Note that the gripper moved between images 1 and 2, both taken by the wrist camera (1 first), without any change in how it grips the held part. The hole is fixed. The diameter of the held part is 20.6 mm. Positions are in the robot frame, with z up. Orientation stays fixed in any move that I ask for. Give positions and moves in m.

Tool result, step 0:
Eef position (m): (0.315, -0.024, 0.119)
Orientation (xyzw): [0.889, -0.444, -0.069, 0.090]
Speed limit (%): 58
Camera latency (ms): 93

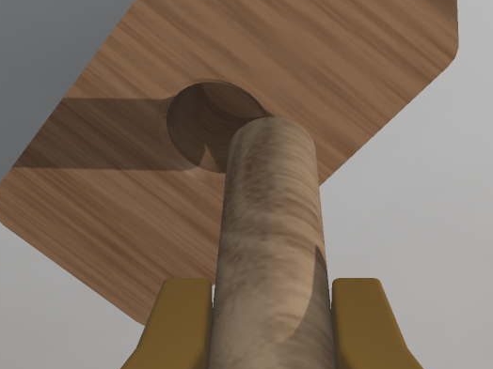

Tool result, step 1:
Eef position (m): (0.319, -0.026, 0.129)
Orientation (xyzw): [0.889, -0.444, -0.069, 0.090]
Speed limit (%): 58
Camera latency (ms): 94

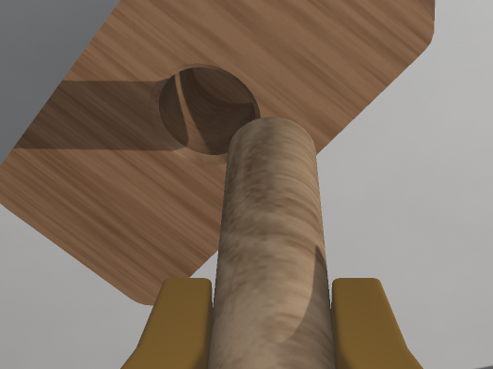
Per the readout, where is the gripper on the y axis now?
-0.026
